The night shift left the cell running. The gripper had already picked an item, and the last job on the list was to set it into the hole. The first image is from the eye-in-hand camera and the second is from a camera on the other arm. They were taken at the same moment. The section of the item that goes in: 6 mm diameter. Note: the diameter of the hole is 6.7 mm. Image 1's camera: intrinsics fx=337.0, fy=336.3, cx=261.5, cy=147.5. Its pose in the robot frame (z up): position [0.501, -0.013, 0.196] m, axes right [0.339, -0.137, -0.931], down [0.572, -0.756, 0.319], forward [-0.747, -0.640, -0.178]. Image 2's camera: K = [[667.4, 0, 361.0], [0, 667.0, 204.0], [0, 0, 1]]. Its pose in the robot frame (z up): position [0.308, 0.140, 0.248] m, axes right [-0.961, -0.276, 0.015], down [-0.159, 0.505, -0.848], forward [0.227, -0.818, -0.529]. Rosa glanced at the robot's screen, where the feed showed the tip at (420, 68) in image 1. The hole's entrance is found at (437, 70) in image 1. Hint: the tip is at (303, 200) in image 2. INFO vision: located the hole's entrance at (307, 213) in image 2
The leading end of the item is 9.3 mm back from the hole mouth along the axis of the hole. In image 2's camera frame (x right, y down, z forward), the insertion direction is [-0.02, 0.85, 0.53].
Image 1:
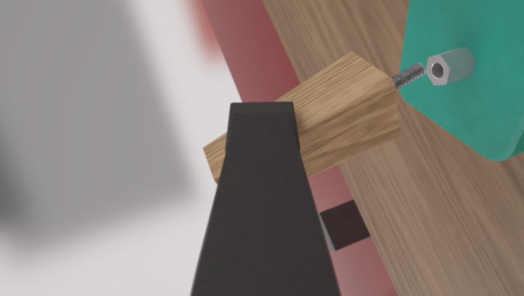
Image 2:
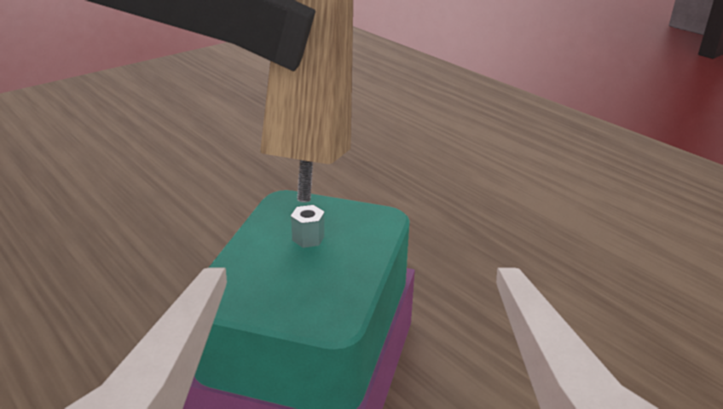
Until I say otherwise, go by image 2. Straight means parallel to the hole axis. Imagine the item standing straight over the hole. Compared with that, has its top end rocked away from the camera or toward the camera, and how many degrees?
Away from the camera, 12.4 degrees.

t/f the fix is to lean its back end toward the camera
true
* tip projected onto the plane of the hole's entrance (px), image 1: (438, 62)
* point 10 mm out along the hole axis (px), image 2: (307, 194)
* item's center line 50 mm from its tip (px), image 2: (311, 83)

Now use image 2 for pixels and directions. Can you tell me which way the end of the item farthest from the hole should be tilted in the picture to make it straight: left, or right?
Left

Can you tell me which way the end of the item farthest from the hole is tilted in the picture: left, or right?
Right
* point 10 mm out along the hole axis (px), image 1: (417, 77)
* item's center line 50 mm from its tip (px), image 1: (317, 125)

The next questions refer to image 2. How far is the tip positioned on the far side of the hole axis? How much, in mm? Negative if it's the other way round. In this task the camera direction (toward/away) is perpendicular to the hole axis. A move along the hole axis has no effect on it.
-3.5

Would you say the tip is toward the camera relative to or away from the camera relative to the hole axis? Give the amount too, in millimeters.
toward, 3.5 mm
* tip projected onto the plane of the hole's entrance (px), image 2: (304, 218)

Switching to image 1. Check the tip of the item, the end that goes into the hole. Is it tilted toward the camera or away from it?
Toward the camera
